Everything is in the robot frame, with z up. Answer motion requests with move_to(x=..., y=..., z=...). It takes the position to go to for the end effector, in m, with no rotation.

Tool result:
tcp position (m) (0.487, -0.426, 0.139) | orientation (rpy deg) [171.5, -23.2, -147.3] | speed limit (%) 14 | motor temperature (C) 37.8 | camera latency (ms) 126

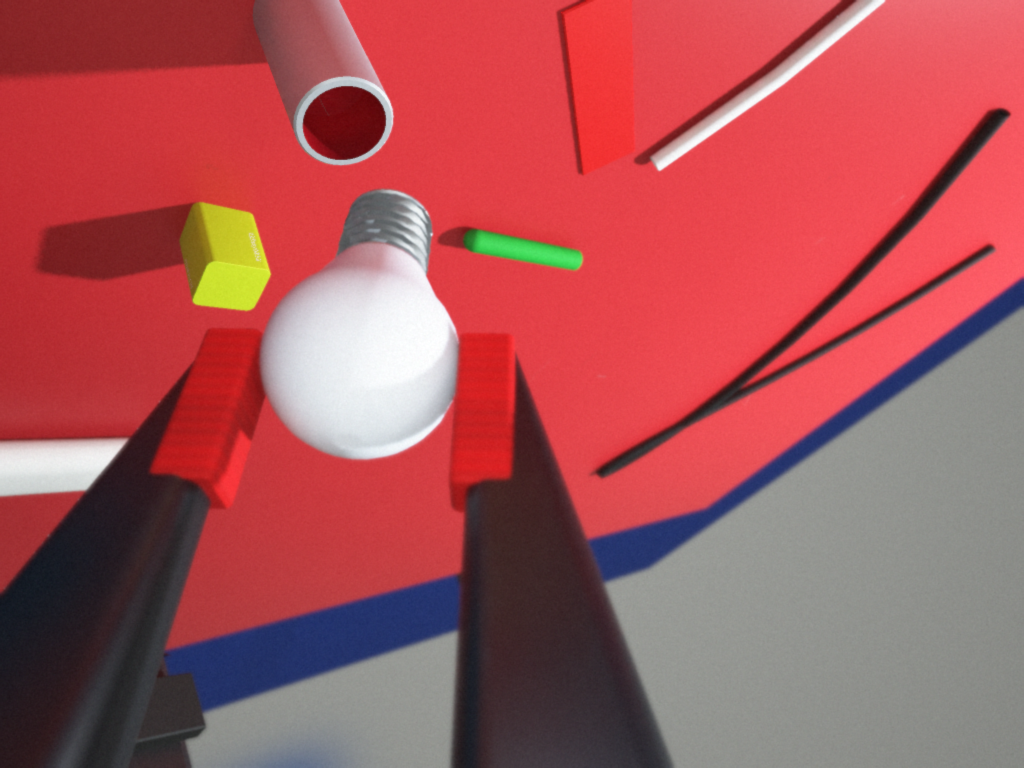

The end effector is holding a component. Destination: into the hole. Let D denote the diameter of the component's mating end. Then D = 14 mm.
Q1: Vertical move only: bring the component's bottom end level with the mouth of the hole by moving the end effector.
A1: move_to(x=0.487, y=-0.426, z=0.111)

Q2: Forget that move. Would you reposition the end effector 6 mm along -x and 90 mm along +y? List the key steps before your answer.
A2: Now at (0.487, -0.426, 0.139)
Move by (-0.006, 0.090, 0.000)
x: 0.487 - 0.006 = 0.481
y: -0.426 + 0.090 = -0.336
z: 0.139 + 0.000 = 0.139
Answer: move_to(x=0.481, y=-0.336, z=0.139)
